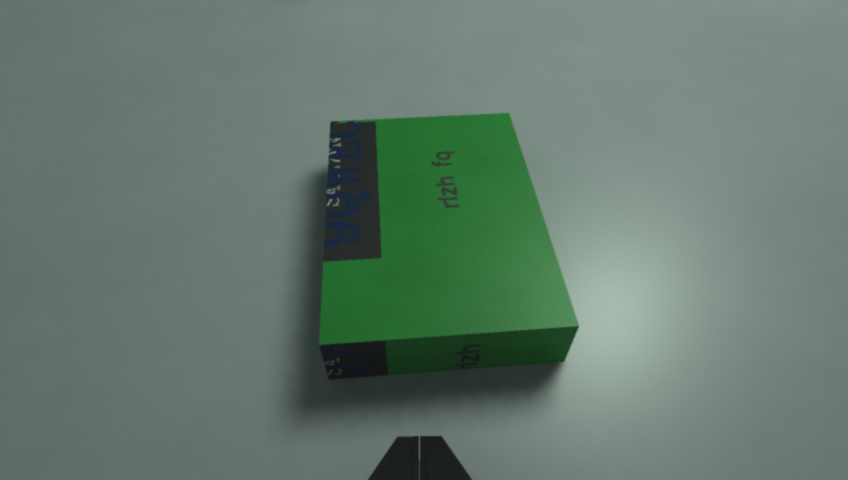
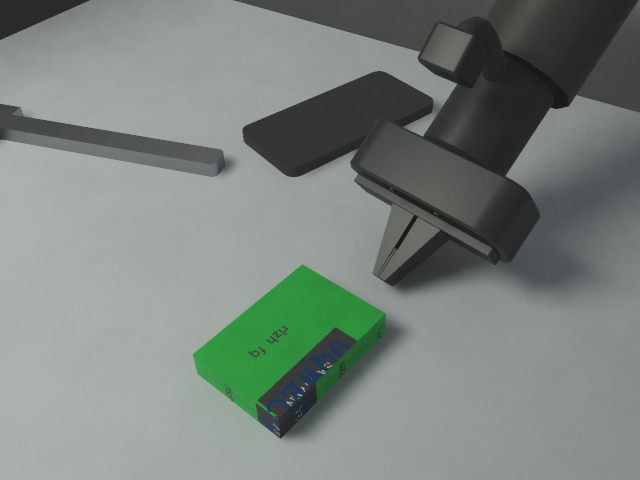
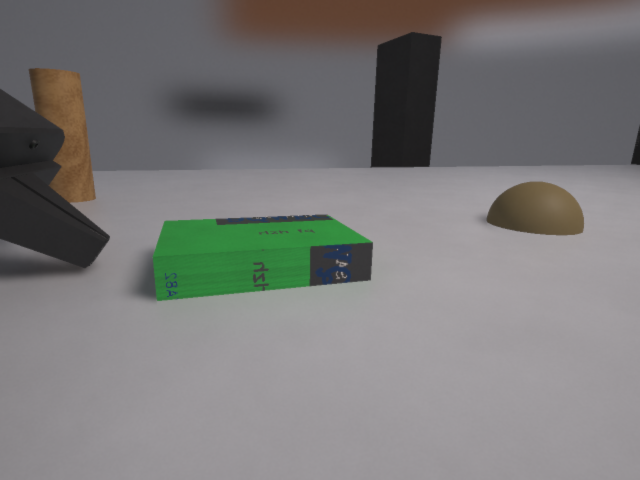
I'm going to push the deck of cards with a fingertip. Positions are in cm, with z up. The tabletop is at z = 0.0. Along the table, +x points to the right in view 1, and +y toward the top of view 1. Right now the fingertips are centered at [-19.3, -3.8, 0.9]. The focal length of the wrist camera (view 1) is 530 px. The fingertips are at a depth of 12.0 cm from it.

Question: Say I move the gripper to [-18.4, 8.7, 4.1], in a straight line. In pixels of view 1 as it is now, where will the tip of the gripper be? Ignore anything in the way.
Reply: [450, 51]

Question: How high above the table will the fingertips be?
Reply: 4.1 cm

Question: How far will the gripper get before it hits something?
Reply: About 2.7 cm
